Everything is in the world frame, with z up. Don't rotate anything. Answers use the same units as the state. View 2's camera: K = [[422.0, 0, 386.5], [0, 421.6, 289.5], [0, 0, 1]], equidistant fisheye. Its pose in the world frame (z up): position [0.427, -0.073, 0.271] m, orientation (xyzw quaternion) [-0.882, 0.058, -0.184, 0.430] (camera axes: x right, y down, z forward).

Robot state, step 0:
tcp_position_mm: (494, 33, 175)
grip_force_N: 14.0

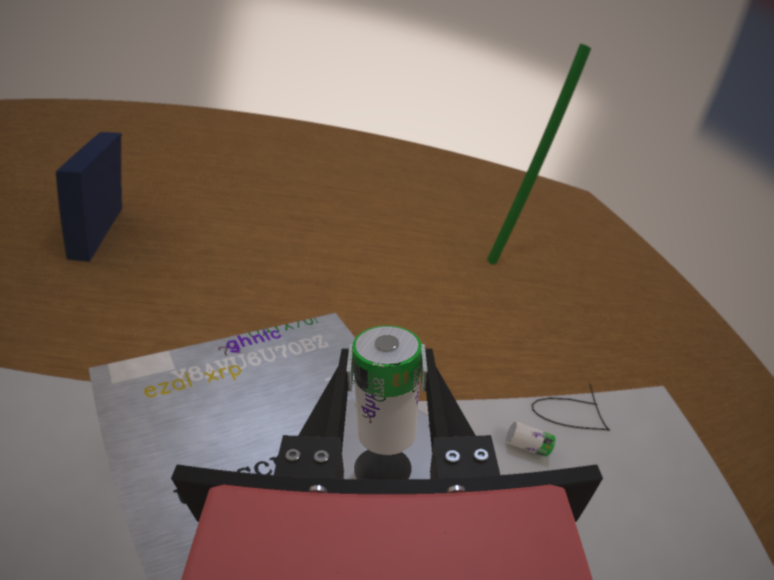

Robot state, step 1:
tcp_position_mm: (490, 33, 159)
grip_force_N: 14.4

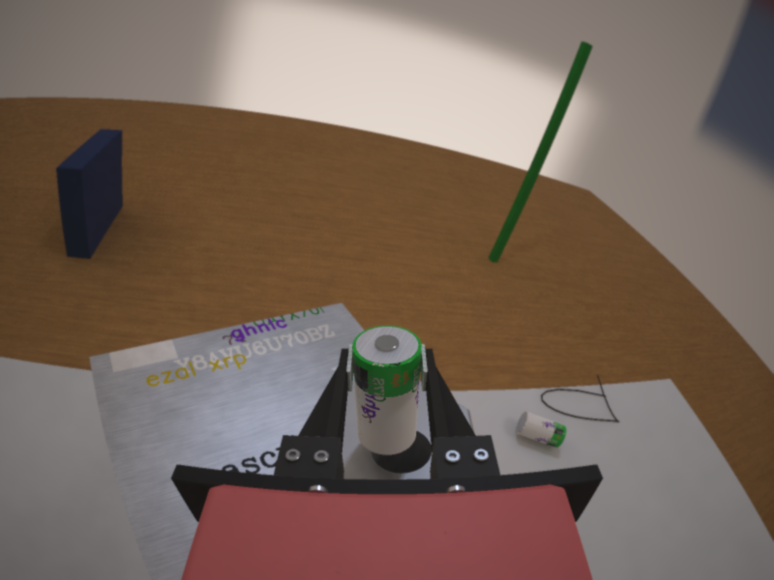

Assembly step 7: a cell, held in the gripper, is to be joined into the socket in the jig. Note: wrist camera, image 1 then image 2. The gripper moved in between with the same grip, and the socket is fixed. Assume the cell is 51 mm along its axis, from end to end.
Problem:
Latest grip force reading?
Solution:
14.4 N
